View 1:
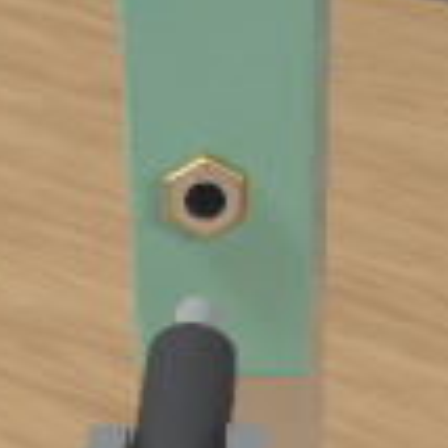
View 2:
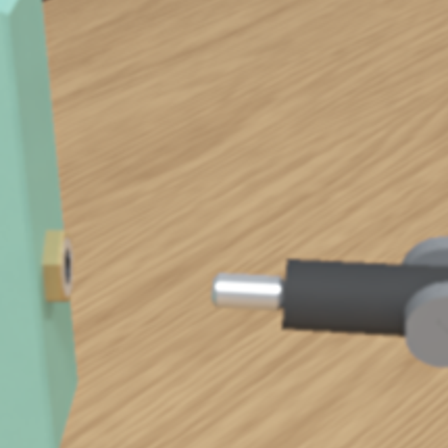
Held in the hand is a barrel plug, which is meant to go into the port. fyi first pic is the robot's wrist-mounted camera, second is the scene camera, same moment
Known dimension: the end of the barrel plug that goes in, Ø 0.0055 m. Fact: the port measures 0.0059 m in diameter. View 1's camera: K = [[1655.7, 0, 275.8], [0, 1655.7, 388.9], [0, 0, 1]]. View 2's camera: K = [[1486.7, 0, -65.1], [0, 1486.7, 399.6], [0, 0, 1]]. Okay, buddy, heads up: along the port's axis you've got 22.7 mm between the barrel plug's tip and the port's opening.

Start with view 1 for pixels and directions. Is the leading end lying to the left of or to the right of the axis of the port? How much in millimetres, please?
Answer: right, 0.5 mm
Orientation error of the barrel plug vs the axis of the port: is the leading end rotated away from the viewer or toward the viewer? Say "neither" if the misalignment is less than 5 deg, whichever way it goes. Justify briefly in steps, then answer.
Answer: Leading end at (198, 310)
20 mm back along its center line: (186, 403)
If it were straight, that would be at (190, 395)
The difference has a component of 8.6 px away from the viewer
At about 7.06 px/mm, that's 8.6 / 7.06 = 1.2 mm
Its tail end leans asin(1.2 / 20) = 3° that way, so its leading end points toward the viewer
Answer: neither
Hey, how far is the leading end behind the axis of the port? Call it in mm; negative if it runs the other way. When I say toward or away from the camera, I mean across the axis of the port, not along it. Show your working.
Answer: View 1: leading end at (198, 310), port at (205, 200)
View 2: leading end at (212, 290), port at (67, 266)
Let g be the gap along the axis, d the offset away from view 1's camera, and s the offset to the right in view 1
s ≈ 0.5 mm
In view 1 it looks 14.1 mm out along the axis: 0.44 g + 0.9 d = 14.1
In view 2 it looks 22.7 mm out along the axis: 0.98 g + 0.06 d + 0.16 s = 22.7
Solving: g = 22.8 mm, d = 4.5 mm
Answer: 4.5
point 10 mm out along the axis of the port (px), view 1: (201, 234)
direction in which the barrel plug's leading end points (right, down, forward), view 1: [0.03, -0.59, 0.81]
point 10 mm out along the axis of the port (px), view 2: (130, 265)
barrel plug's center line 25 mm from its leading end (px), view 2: (378, 299)
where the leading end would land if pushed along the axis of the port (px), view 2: (69, 291)
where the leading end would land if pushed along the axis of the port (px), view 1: (206, 229)
